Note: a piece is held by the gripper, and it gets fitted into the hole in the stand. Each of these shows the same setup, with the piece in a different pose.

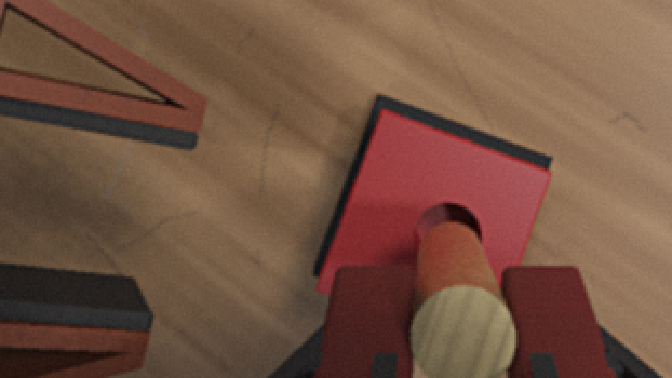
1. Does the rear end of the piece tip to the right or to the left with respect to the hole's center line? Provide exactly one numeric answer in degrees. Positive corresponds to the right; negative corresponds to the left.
0

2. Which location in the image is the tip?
[450, 254]

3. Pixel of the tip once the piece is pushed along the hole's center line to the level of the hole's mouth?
[447, 236]

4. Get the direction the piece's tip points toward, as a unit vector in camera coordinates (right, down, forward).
[0.00, 0.06, 1.00]

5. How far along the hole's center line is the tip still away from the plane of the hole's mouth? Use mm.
Hard to tell from nearly end-on: roughly 6 to 19 mm. A look from the side would help.

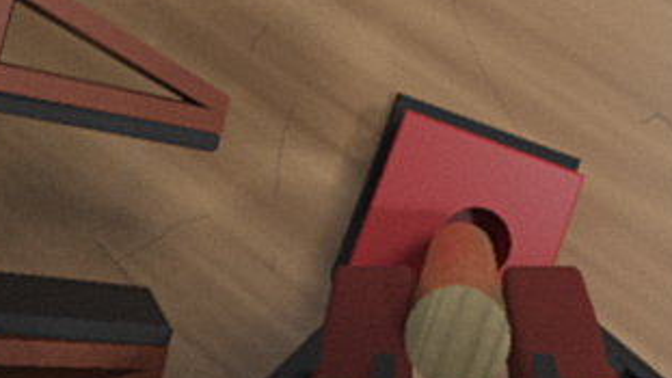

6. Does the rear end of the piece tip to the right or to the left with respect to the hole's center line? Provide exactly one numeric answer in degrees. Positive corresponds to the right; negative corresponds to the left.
-3

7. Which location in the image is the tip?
[460, 254]

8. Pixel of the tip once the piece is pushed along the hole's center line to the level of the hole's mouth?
[458, 242]

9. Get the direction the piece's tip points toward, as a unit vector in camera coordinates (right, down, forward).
[0.04, 0.06, 1.00]

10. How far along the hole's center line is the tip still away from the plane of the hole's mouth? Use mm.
Hard to tell from nearly end-on: roughly 1 to 14 mm. A look from the side would help.

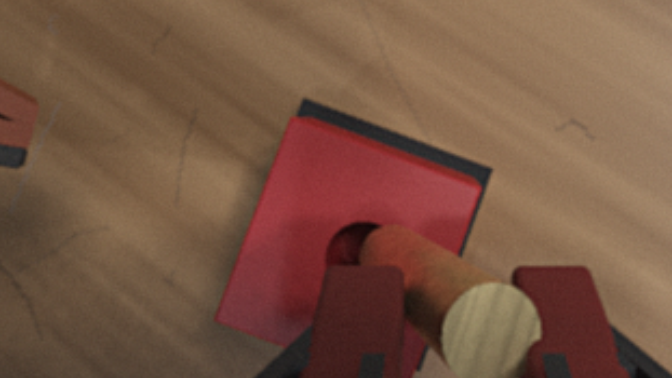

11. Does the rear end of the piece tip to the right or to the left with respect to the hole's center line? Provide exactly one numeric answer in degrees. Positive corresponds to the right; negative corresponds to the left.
14

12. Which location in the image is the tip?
[392, 257]

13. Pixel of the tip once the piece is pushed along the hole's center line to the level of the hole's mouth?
[393, 252]

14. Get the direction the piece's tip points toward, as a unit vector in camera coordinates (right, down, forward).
[-0.25, 0.07, 0.97]

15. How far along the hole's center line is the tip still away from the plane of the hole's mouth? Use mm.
Hard to tell from nearly end-on: roughly 0 to 7 mm. A look from the side would help.

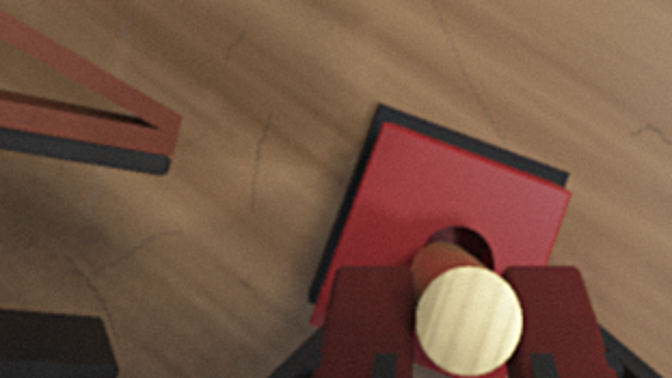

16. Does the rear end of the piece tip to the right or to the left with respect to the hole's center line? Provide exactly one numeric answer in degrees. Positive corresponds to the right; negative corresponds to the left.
2

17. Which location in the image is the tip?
[442, 274]

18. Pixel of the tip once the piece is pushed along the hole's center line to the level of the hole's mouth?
[441, 268]

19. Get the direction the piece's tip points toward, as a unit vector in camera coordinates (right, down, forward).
[-0.04, 0.16, 0.99]

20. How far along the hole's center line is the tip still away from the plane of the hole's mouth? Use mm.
Hard to tell from nearly end-on: roughly 0 to 8 mm. A look from the side would help.

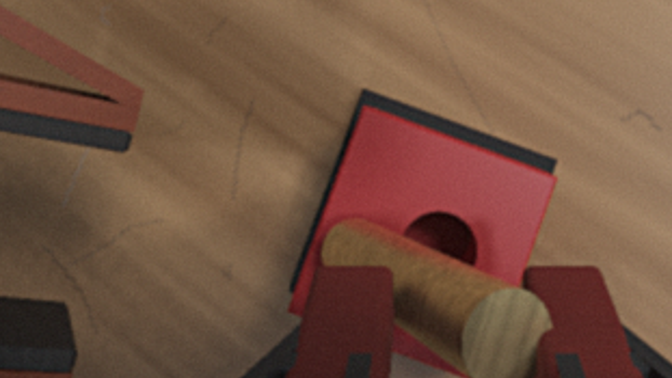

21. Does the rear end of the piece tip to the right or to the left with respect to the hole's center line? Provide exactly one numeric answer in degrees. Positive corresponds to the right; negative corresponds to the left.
24

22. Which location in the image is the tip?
[353, 251]

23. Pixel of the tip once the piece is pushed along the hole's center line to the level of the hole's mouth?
[356, 246]

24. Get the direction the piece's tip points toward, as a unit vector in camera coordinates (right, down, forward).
[-0.40, 0.02, 0.92]

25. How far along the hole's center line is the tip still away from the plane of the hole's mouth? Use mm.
Hard to tell from nearly end-on: roughly 0 to 6 mm. A look from the side would help.

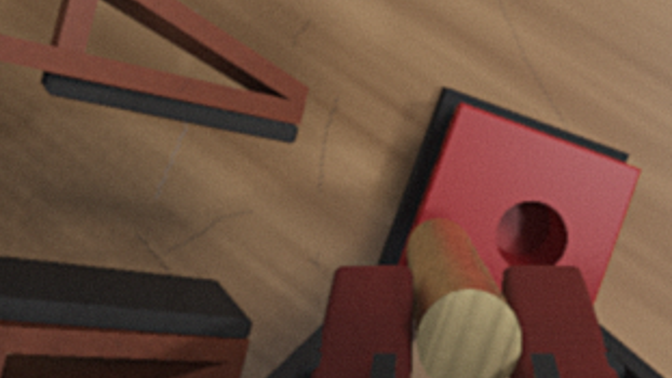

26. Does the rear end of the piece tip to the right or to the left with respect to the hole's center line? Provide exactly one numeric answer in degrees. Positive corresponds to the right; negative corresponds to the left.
3

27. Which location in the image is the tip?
[439, 250]

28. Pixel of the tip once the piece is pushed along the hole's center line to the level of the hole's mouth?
[438, 239]

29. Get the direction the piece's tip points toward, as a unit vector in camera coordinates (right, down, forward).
[-0.05, 0.04, 1.00]

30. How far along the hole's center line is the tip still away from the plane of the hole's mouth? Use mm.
Hard to tell from nearly end-on: roughly 0 to 13 mm. A look from the side would help.
